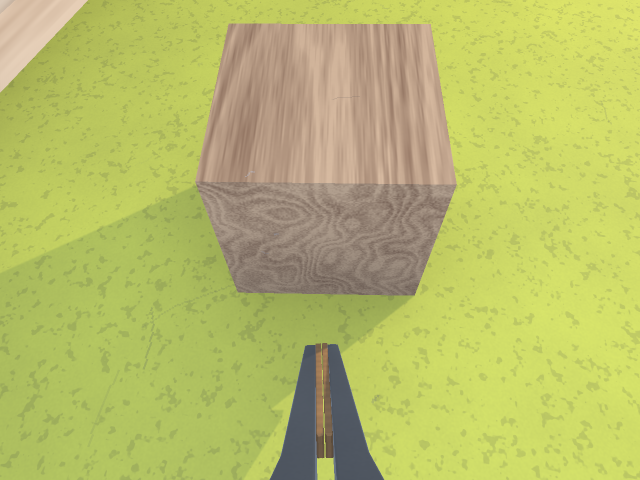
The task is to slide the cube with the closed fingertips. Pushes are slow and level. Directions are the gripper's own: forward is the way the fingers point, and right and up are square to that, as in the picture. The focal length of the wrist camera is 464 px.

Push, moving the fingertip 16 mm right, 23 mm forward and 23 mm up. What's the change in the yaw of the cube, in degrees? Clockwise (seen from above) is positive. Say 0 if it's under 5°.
-16

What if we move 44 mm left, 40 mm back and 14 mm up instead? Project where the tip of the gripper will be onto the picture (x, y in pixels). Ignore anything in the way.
[59, 397]
